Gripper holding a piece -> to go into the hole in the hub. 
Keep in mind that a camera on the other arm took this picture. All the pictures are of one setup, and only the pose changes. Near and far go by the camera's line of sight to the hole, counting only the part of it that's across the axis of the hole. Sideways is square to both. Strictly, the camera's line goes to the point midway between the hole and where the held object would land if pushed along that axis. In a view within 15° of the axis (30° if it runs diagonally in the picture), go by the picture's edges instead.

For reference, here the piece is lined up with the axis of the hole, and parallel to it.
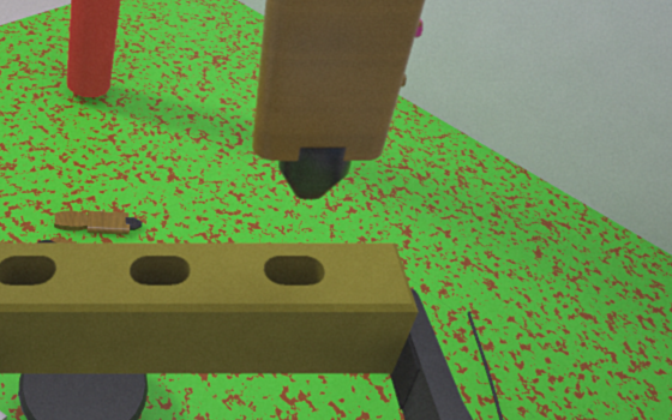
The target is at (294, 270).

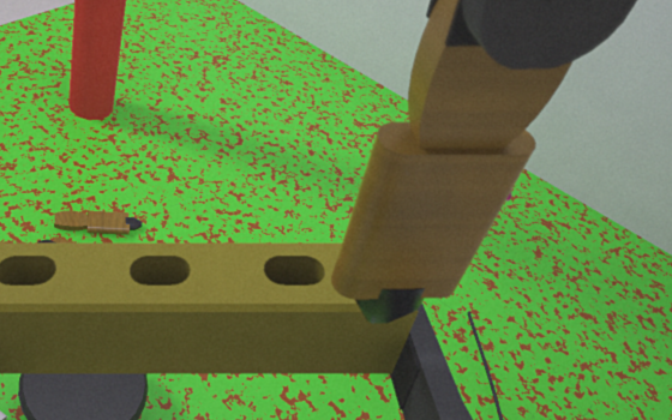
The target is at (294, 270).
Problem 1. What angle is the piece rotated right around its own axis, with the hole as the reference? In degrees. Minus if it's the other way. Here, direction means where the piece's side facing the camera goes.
2
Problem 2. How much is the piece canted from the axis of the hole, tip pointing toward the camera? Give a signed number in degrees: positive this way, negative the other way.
-1
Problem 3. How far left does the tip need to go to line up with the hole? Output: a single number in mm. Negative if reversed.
17.6
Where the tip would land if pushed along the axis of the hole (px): (376, 321)
